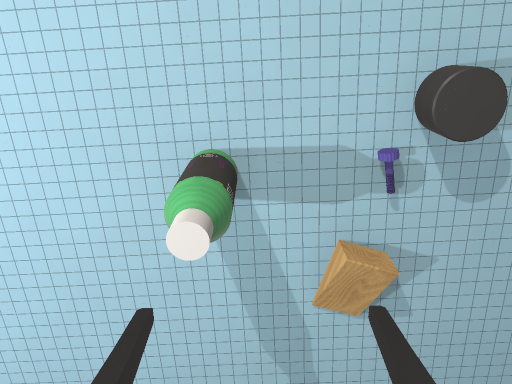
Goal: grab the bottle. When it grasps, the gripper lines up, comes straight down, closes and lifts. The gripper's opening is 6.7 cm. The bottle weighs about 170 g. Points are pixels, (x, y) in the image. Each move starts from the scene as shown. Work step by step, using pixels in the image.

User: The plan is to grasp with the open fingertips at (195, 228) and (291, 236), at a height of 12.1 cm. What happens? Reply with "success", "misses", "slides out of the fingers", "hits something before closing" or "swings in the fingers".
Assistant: Way in: a finger hits the bottle at (185, 245).
Answer: hits something before closing

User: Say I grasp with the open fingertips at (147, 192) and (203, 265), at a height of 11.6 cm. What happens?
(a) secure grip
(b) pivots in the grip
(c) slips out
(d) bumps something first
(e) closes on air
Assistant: Way in: clear.
The fingers overlap it by 2.6 cm from their tips.
They meet a corner or a slope.
That's too steep for friction to hold.
Answer: c
